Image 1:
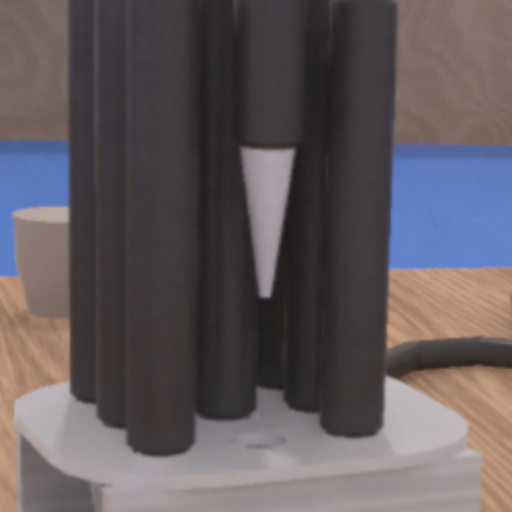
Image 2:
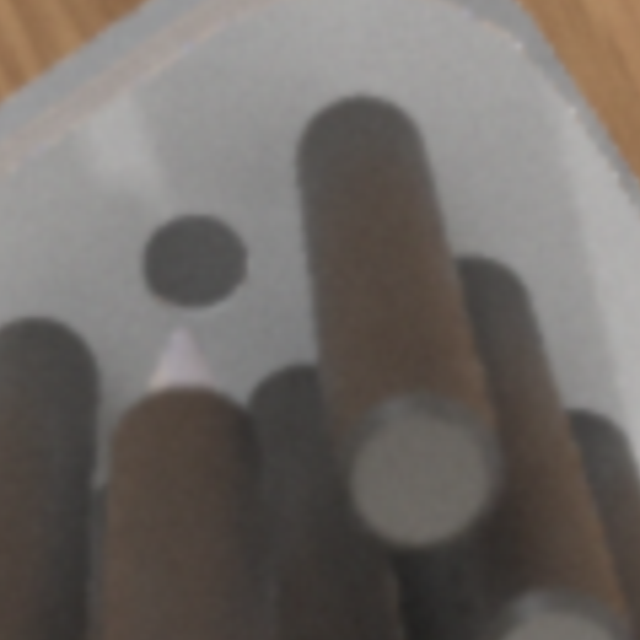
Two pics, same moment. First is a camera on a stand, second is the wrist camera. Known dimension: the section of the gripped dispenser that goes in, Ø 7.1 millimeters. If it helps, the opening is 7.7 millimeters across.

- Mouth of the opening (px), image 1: (258, 440)
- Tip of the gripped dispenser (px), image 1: (264, 296)
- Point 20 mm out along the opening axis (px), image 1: (261, 298)
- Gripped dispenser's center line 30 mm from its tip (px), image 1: (269, 72)
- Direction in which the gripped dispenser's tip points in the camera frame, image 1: [-0.06, 0.97, 0.24]
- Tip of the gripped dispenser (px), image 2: (183, 338)
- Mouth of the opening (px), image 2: (195, 266)
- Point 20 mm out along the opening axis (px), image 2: (198, 362)
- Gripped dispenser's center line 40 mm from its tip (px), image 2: (188, 581)
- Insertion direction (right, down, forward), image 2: [0.00, -0.45, 0.89]
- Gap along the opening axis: 20.8 mm
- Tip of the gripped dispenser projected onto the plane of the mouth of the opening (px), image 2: (181, 240)
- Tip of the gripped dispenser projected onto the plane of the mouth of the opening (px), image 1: (262, 444)
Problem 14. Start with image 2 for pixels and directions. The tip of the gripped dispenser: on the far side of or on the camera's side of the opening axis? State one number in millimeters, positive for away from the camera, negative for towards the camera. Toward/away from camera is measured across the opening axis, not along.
-1.9
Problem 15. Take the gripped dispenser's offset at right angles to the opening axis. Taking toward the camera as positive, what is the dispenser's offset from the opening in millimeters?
1.9 mm
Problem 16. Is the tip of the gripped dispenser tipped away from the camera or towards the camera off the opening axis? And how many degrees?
0°
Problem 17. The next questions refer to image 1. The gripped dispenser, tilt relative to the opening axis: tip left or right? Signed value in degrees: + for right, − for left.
0
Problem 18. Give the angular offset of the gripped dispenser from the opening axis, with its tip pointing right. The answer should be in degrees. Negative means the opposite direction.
0
